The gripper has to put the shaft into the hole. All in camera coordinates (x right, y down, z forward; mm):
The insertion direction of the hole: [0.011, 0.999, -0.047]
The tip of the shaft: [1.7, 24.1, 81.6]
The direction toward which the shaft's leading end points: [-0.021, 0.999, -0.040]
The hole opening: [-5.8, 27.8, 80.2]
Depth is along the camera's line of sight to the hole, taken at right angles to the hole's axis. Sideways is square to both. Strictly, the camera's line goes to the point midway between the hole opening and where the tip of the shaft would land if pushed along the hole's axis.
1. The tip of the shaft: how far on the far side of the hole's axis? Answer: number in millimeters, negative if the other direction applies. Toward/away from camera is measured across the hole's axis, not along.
1
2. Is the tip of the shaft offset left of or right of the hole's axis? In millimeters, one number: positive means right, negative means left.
8
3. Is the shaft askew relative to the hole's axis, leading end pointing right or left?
left
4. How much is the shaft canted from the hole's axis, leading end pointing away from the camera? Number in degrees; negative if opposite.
0.5
